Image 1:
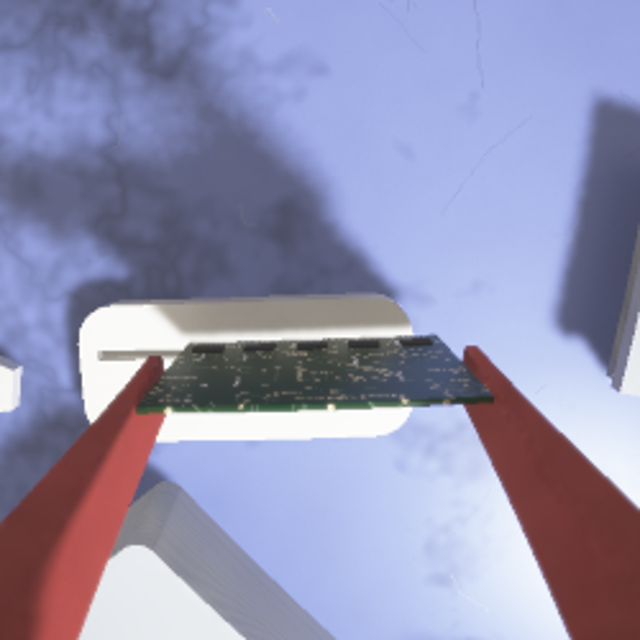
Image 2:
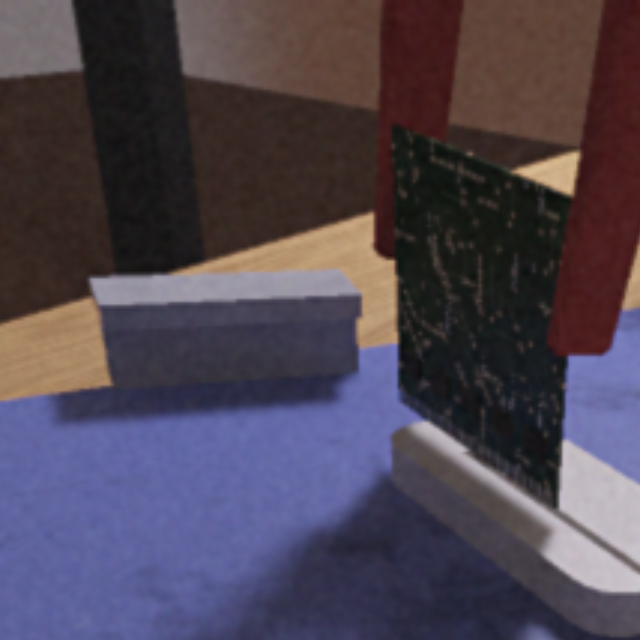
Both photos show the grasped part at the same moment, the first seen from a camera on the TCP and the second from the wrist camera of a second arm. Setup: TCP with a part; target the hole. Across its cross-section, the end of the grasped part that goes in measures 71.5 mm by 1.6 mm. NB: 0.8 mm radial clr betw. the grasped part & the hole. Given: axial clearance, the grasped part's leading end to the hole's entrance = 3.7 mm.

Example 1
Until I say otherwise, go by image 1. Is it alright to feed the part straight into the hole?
Not yet. Shift the part 28.3 mm to the left and 4.4 mm toward the bottom of the picture. Then guide it straight in.
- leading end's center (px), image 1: [312, 341]
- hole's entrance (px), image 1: [216, 353]
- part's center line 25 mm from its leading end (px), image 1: [313, 360]
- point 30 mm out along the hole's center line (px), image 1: [202, 378]
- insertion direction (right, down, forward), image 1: [0.01, -0.13, 0.99]
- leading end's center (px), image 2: [473, 451]
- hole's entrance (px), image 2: [549, 507]
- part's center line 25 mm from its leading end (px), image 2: [474, 351]
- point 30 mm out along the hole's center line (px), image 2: [556, 383]
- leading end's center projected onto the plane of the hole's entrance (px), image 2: [472, 465]
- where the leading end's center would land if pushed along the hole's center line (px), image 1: [312, 338]
